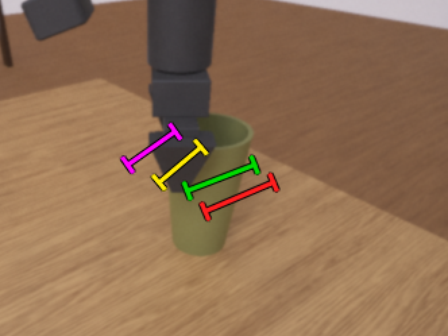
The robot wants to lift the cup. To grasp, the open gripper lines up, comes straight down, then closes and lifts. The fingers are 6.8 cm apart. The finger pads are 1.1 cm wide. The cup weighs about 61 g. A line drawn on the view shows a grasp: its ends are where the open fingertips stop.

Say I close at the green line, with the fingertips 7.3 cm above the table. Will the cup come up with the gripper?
Yes
